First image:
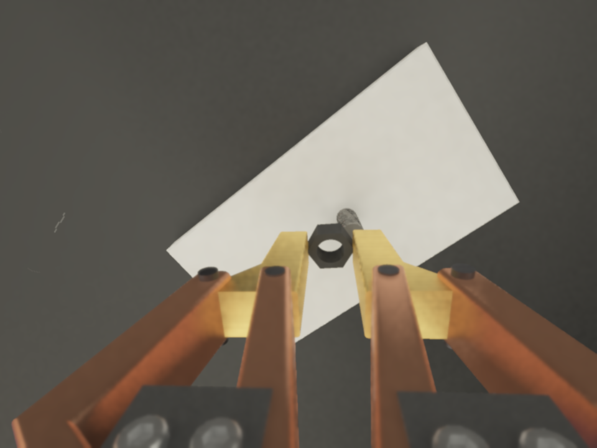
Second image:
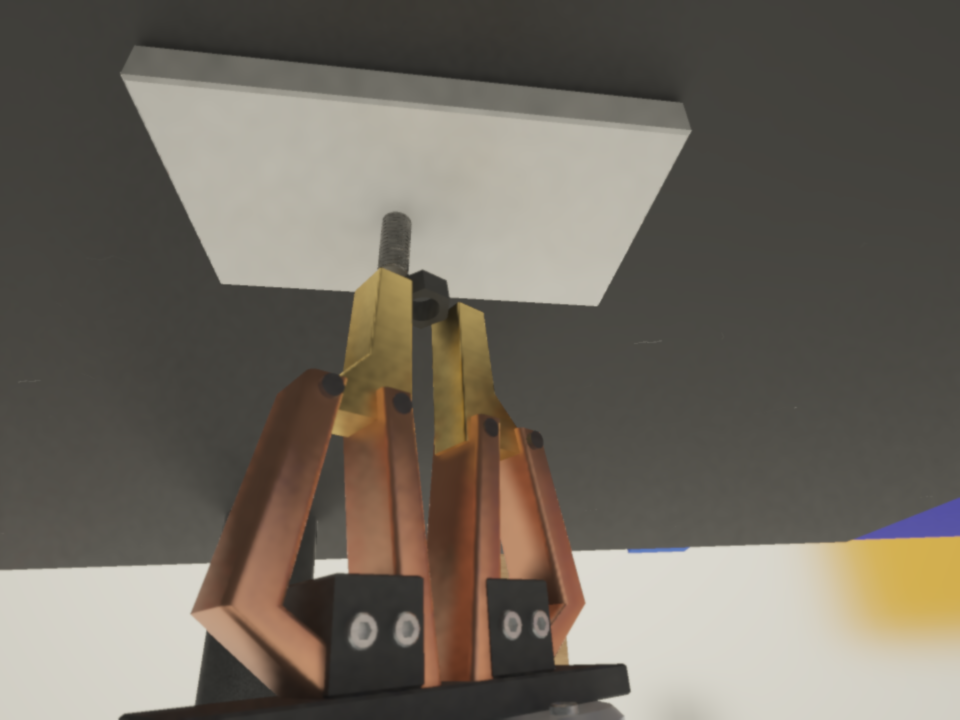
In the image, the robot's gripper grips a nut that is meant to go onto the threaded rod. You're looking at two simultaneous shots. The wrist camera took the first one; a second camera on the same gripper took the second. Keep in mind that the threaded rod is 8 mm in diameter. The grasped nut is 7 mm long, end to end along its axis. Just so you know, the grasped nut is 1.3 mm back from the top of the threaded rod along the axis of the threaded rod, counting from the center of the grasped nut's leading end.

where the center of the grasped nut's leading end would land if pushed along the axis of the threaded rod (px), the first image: [329, 238]
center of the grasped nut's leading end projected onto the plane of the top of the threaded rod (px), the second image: [420, 285]
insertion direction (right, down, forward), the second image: [-0.02, -0.88, 0.48]

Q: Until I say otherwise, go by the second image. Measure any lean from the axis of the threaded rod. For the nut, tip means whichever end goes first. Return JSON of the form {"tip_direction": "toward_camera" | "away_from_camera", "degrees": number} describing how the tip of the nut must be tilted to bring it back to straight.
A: {"tip_direction": "toward_camera", "degrees": 8}

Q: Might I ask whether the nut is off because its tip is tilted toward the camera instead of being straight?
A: No

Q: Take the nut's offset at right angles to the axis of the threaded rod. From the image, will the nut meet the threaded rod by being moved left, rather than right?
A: Yes

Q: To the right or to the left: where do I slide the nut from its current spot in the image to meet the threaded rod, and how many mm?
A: To the left, 7.1 mm
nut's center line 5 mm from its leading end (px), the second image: [422, 304]
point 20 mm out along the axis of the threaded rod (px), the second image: [387, 343]
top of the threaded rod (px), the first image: [352, 234]
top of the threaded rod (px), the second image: [392, 275]

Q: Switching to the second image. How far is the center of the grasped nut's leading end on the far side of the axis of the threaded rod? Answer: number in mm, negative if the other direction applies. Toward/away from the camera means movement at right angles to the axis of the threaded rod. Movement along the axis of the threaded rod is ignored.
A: 3.0

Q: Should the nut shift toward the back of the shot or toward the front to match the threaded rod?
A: Toward the front
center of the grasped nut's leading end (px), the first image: [329, 240]
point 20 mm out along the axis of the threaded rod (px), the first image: [361, 259]

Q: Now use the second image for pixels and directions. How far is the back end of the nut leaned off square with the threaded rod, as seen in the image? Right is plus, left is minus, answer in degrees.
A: 7°

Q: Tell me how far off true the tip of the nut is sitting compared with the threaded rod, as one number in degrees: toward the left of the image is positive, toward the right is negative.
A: 7°
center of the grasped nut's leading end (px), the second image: [420, 289]
